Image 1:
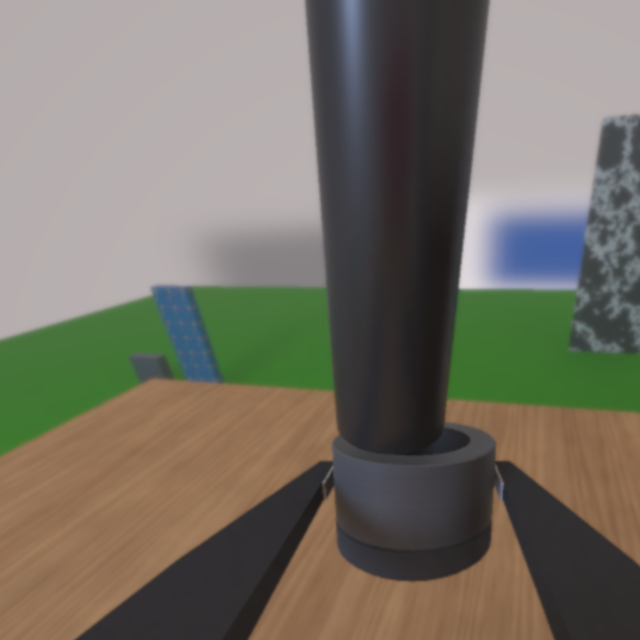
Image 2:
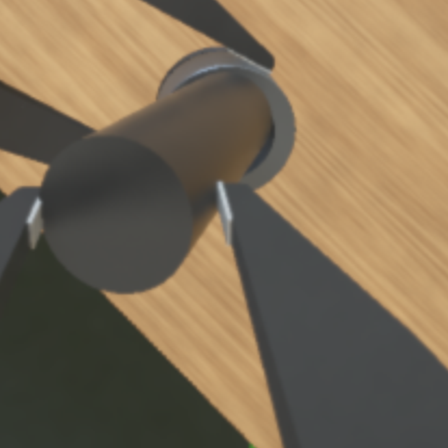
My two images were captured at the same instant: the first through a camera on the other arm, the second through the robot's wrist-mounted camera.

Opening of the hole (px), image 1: (414, 438)
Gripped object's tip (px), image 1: (391, 421)
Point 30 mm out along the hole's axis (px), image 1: (414, 329)
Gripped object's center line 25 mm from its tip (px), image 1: (392, 332)
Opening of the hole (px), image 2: (226, 134)
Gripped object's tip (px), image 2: (225, 118)
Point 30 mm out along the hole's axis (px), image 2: (238, 171)
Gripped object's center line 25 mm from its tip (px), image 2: (205, 135)
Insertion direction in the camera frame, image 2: [-0.04, -0.30, 0.95]
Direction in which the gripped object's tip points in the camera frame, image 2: [0.30, -0.18, 0.94]
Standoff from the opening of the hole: 6.0 mm
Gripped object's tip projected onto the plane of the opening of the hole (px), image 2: (223, 112)
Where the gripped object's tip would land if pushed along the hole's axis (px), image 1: (391, 442)
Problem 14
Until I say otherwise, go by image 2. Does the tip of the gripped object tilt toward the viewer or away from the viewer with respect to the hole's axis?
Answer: Away
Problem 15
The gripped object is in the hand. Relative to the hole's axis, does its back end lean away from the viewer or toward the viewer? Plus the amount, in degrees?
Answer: Toward, 13.0°
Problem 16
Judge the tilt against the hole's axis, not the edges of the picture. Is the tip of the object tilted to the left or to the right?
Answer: The tip is tilted to the right.
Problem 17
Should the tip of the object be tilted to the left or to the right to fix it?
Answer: The tip should be tilted to the left.
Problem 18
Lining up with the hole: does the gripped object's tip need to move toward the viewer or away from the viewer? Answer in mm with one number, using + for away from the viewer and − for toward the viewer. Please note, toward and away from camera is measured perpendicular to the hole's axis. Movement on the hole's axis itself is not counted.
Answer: 7.5
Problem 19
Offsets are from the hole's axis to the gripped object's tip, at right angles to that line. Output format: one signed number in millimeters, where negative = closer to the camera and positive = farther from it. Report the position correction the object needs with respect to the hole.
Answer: 7.5
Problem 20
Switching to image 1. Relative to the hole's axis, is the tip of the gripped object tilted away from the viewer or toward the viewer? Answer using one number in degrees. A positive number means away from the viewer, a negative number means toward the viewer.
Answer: 20.4
